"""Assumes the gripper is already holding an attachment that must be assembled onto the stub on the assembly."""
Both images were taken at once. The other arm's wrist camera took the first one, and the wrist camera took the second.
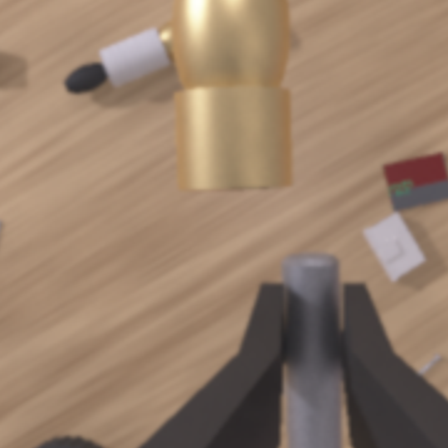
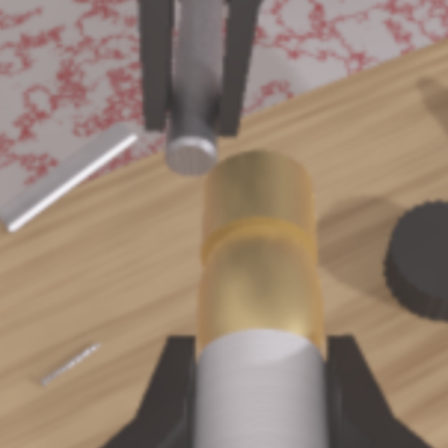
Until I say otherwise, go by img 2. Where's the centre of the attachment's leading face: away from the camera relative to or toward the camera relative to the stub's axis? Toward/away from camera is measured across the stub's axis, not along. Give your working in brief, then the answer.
Img 2: leading end at x=258, y=189, stub at x=190, y=161
Img 1: leading end at x=235, y=187, stub at x=310, y=255
Let g be the gap along the axis, d the offset away from img 2's camera, and s the offset to the right in img 2
s ≈ 13.2 mm
In img 2 it looks 4.5 mm out along the axis: 0.67 g + 0.74 d - 0.04 s = 4.5
In img 1 it looks 12.4 mm out along the axis: 0.99 g + 0.14 d - 0.01 s = 12.4
Solving: g = 13.4 mm, d = -5.4 mm
Answer: toward
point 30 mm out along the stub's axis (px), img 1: x=306, y=93
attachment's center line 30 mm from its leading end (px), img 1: x=231, y=19
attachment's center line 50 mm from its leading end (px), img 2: x=261, y=422
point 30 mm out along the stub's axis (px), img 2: x=183, y=274
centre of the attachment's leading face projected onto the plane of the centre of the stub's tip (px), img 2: x=257, y=142
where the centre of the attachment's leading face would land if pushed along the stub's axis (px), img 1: x=237, y=262
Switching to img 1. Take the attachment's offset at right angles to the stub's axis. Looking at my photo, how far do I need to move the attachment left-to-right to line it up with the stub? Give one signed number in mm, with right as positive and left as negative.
+13.2 mm
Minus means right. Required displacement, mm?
-13.2 mm
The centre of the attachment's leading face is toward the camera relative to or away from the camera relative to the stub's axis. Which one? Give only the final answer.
toward
